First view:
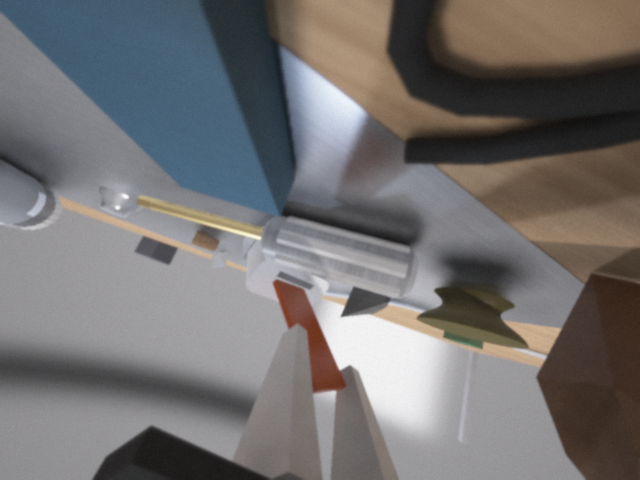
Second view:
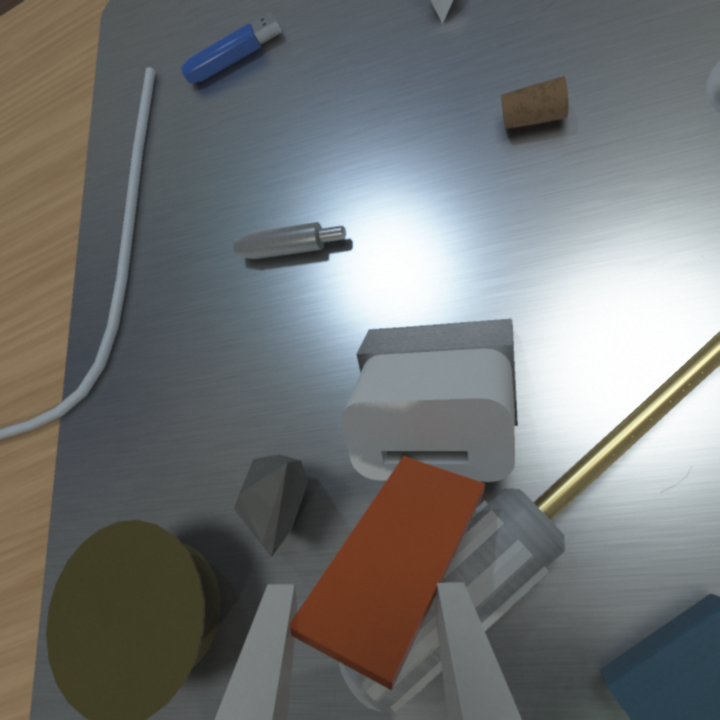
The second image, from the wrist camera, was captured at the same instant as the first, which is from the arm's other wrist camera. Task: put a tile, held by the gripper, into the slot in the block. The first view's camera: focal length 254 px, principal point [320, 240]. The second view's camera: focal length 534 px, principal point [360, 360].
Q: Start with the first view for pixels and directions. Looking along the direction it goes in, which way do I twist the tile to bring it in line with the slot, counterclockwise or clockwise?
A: Twist it 10.2° counterclockwise.

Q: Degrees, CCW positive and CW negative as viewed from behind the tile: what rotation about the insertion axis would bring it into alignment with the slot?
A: 10.2°

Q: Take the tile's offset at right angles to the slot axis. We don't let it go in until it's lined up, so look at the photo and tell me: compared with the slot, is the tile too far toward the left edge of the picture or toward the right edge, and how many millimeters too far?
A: Toward the left edge, 4.6 mm

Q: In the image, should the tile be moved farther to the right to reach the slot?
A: Yes

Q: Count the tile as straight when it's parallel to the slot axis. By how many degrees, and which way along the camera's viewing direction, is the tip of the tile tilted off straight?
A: 10.3° toward the camera

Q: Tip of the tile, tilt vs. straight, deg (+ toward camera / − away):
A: 10.3°

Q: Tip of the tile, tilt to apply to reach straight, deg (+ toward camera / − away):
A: -10.3°

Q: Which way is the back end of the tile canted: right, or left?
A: It's canted right.

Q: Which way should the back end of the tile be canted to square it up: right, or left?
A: It should be canted left.

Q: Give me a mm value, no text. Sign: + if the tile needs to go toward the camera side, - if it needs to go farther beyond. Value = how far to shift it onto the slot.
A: -4.1

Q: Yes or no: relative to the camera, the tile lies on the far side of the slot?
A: No
